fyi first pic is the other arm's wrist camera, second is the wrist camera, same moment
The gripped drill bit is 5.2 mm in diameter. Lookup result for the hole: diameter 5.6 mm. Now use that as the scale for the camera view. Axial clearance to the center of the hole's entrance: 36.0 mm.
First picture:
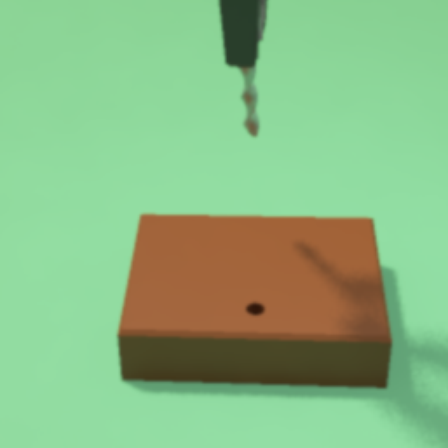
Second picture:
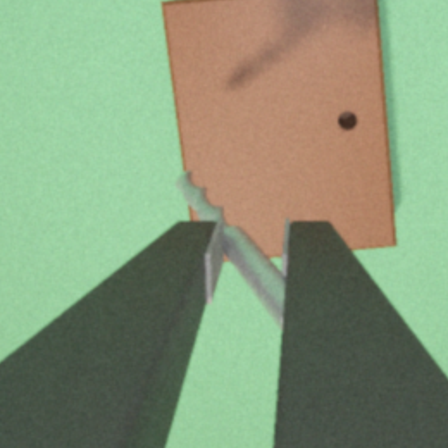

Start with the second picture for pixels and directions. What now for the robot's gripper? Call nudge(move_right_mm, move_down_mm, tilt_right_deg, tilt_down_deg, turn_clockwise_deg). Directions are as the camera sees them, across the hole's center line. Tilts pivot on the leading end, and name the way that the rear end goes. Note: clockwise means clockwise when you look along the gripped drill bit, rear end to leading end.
nudge(39.4, -5.8, -23, 0, 0)
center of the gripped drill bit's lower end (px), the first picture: (251, 131)
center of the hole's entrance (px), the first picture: (255, 309)
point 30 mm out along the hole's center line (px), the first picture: (256, 224)
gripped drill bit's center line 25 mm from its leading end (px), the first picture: (247, 78)
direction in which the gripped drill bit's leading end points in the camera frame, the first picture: [0.10, 0.56, 0.83]
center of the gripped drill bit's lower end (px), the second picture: (183, 178)
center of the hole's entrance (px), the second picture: (347, 120)
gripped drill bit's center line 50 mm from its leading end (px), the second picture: (254, 266)
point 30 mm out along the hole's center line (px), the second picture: (355, 147)
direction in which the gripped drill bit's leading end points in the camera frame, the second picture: [-0.39, -0.16, 0.91]
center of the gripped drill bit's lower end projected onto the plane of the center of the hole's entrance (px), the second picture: (207, 141)
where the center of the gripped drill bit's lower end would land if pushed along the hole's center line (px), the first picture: (250, 227)

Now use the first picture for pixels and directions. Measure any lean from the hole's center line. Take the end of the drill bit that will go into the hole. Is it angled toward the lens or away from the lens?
Away from the lens

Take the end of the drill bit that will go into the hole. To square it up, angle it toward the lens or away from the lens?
Toward the lens
